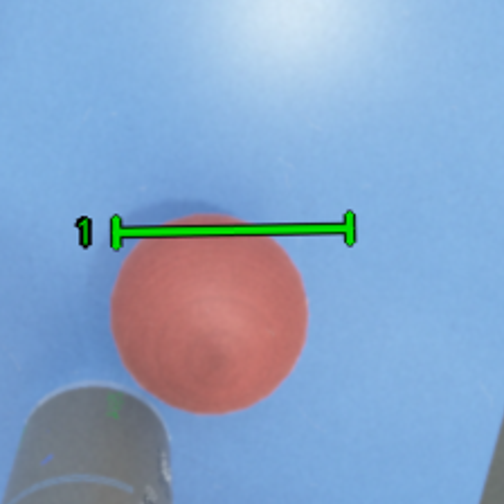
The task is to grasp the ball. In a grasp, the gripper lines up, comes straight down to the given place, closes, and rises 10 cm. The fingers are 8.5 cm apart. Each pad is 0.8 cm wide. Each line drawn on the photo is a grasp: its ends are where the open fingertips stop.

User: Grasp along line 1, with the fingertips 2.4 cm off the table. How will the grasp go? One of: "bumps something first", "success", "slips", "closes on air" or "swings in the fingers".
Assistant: slips
